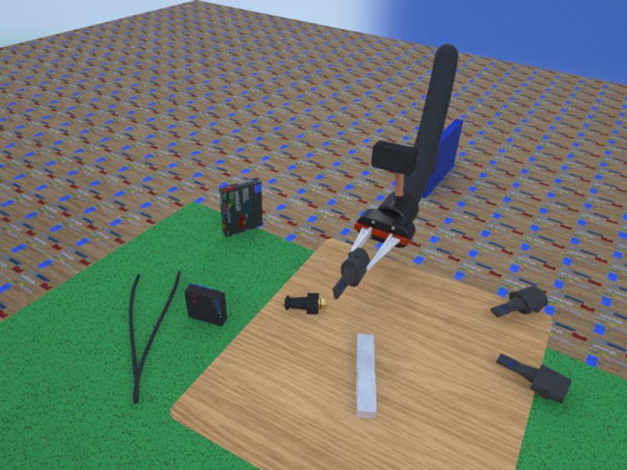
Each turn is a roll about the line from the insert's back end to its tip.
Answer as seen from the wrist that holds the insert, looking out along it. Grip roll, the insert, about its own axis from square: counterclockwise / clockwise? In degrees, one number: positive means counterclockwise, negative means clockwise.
-15.7

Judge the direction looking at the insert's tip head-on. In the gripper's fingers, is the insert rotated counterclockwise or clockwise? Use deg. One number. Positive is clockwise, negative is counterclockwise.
-15.7

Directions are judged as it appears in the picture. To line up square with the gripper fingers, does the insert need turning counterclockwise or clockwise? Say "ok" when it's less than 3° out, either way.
clockwise

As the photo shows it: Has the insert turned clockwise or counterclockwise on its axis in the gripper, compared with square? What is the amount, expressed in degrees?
counterclockwise, 15.7°
